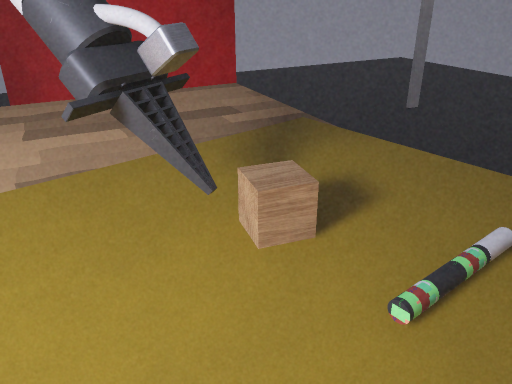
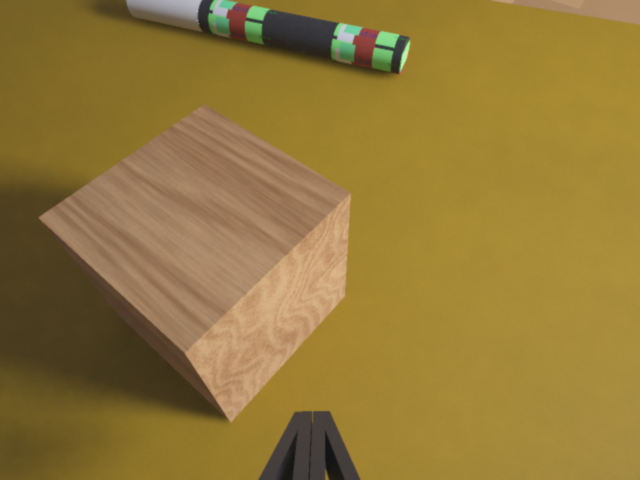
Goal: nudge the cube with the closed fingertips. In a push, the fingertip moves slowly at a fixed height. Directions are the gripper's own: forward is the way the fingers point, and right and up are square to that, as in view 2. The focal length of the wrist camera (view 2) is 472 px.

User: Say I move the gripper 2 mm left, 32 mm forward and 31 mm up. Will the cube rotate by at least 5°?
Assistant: Yes
